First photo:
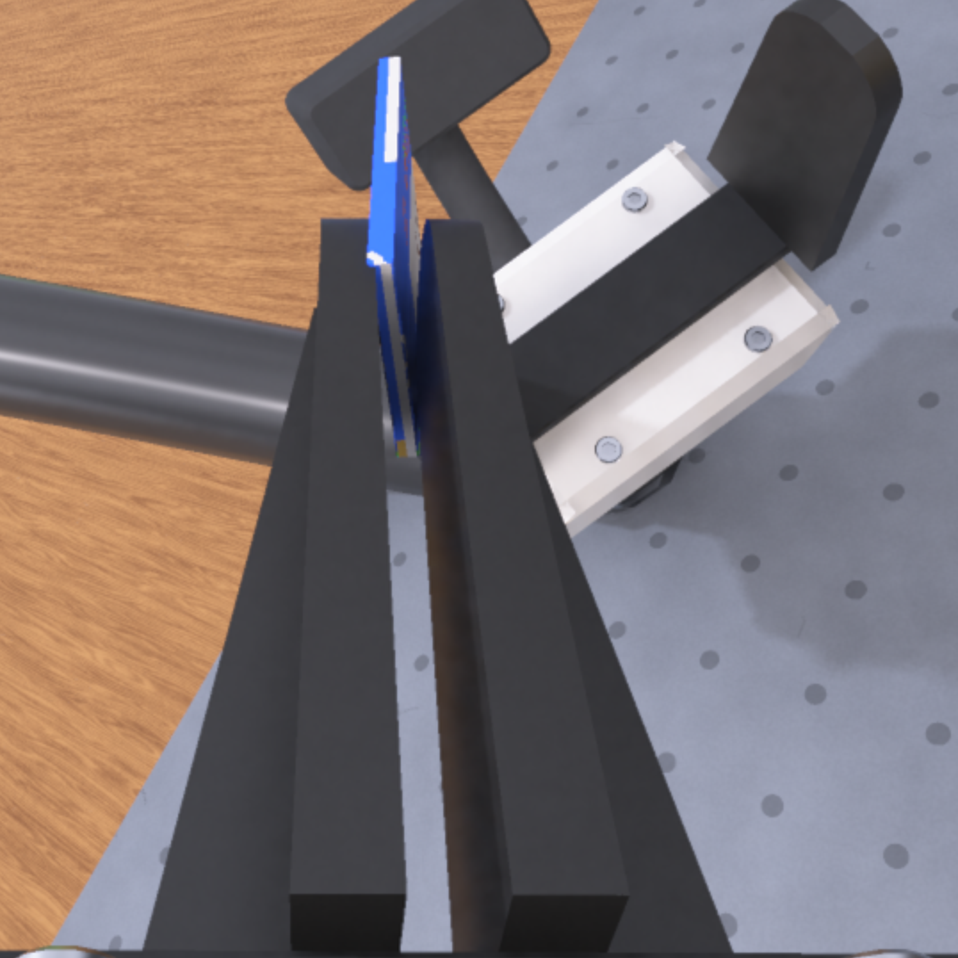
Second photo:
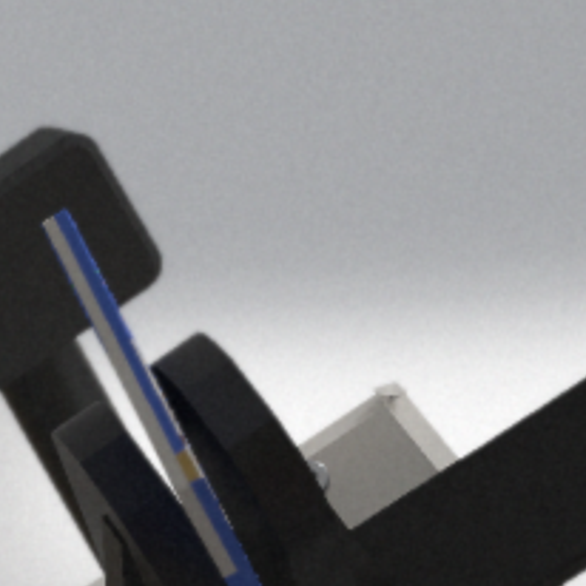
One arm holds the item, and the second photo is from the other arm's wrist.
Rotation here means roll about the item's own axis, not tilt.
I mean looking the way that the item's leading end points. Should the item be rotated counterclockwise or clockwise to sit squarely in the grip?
clockwise
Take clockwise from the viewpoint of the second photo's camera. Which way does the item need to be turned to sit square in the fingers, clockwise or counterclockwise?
counterclockwise
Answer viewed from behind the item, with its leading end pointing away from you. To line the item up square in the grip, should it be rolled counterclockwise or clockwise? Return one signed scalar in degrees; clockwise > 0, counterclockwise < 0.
9
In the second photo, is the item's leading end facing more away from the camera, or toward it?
toward
